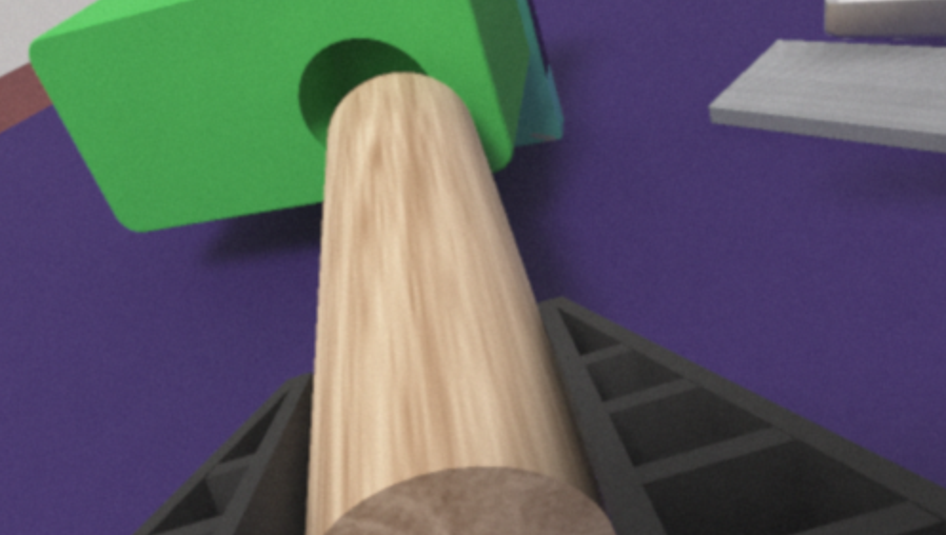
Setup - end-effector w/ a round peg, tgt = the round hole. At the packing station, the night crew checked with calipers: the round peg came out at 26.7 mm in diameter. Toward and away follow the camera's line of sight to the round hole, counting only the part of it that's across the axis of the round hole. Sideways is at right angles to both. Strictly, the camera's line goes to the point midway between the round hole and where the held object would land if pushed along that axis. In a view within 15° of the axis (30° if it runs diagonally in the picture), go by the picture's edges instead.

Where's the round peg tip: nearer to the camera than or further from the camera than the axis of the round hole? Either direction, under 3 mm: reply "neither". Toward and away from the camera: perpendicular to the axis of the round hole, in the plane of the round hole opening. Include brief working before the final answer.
Tip at [401, 142], round hole at [367, 105]
Gap along the axis ≈ 6.4 mm
Pushed straight in, it lands at [408, 125]
Its miss has a component of 0.1 px further from the camera
Scale that way ≈ 4.61 px/mm
Offset = 0.1 / 4.61 = 0.0 mm
=> neither
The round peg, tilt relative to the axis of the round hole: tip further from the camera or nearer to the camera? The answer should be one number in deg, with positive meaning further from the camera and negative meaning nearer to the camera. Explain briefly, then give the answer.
Tip at [401, 142]
50 mm back along its center line: [426, 316]
If it were straight, that would be at [320, 334]
The difference has a component of 50.0 px nearer to the camera
At about 5.92 px/mm, that's 50.0 / 5.92 = 8.4 mm
Its tail end leans asin(8.4 / 50) = 10° that way, so its tip points further from the camera
=> 10
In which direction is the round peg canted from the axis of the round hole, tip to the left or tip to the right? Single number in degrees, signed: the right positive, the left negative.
-12
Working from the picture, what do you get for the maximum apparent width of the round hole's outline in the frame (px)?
145 px
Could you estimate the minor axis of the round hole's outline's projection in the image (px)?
124 px
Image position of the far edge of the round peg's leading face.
[374, 202]
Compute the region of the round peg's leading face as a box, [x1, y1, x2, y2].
[327, 73, 474, 206]
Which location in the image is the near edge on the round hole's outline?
[395, 46]
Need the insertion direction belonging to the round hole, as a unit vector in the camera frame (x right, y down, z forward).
[0.17, -0.48, 0.86]
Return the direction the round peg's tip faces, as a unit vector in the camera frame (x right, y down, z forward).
[-0.10, -0.42, 0.90]
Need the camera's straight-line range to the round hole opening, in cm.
14.9 cm
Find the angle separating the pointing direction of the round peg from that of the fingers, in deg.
19°
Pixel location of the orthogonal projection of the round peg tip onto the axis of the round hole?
[359, 121]
